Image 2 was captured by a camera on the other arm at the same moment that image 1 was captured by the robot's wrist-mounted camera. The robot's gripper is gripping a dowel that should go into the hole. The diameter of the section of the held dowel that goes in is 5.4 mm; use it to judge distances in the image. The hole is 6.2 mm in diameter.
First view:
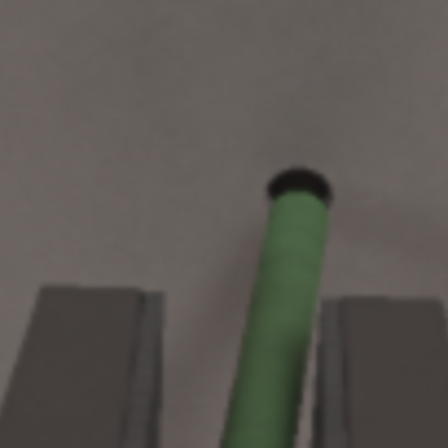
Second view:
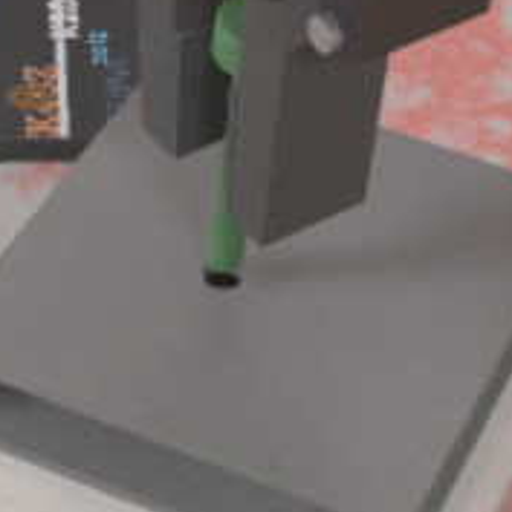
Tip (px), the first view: (298, 218)
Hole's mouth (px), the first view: (298, 196)
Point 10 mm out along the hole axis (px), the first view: (298, 264)
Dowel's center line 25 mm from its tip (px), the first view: (263, 413)
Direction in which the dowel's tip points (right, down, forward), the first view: [0.08, -0.38, 0.92]
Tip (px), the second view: (224, 258)
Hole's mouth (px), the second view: (223, 275)
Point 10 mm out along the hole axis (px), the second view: (226, 225)
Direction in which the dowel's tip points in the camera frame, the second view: [-0.11, 0.66, 0.75]
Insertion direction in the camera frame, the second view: [-0.05, 0.72, 0.69]
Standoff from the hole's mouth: 3.4 mm
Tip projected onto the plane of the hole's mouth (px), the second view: (223, 275)
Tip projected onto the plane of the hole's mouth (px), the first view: (298, 196)
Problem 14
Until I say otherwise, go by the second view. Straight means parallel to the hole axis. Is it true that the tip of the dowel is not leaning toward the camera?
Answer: Yes
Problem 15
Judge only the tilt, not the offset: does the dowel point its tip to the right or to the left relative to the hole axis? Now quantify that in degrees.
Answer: Left, 3.6°
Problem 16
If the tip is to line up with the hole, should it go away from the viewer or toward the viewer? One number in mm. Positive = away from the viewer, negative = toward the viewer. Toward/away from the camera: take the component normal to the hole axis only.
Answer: 0.0
